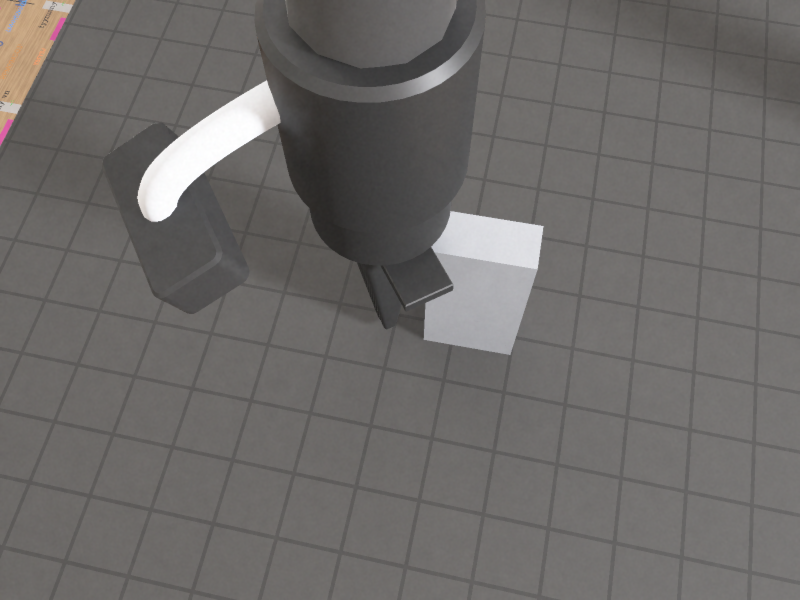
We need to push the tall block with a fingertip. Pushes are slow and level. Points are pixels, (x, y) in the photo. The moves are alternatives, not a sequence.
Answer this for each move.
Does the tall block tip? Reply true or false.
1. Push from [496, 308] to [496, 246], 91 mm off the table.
true
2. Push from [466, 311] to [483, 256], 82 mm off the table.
true
